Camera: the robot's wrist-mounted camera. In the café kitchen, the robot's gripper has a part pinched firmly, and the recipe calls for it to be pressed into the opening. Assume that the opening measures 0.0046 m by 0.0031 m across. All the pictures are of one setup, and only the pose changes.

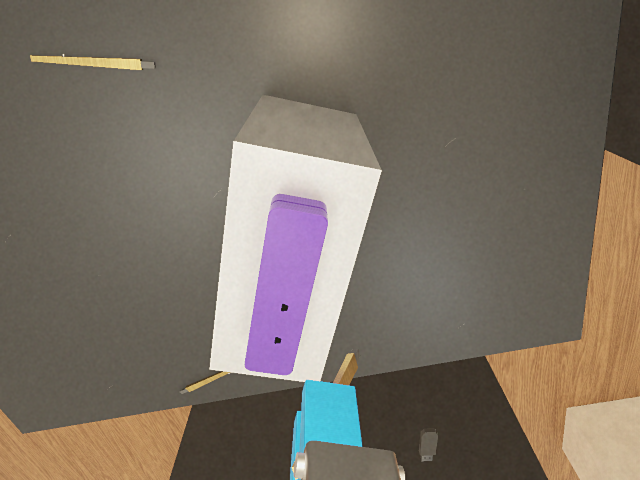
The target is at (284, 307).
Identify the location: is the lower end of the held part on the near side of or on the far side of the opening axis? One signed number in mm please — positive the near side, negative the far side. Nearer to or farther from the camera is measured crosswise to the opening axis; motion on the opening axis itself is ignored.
-5.1

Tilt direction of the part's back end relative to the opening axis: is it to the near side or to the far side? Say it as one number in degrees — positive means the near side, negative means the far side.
22

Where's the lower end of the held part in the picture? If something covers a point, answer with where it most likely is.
(356, 352)

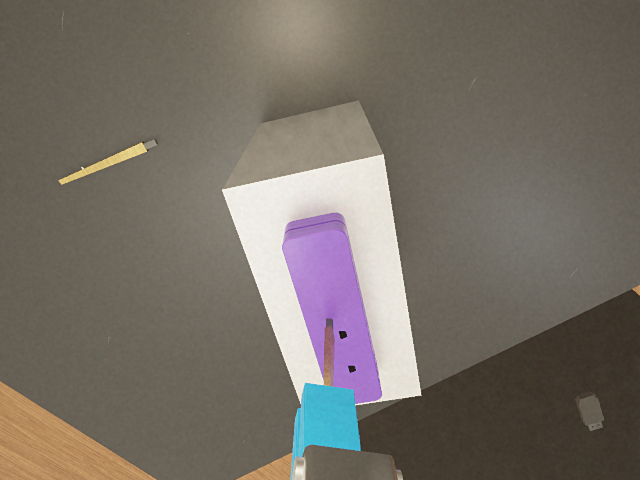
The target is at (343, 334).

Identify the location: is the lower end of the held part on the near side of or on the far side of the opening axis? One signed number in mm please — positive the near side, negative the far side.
7.6

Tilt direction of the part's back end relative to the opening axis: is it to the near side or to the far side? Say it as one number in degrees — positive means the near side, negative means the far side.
7

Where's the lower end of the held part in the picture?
(330, 321)

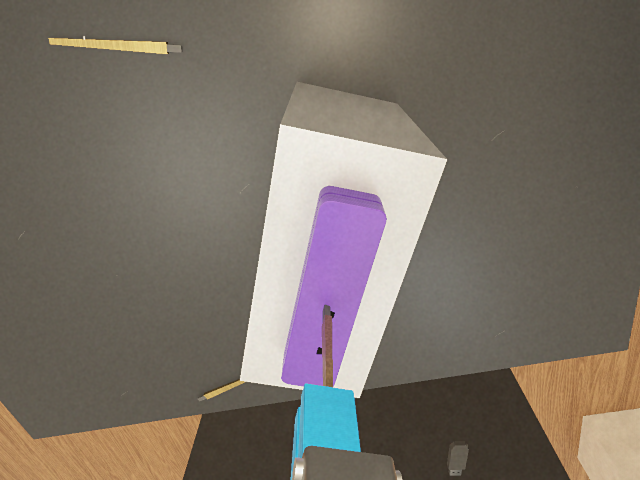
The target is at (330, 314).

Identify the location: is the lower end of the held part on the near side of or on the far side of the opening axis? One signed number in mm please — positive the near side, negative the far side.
3.6

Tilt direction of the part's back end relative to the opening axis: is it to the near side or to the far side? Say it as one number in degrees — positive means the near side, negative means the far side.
0

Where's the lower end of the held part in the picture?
(326, 308)
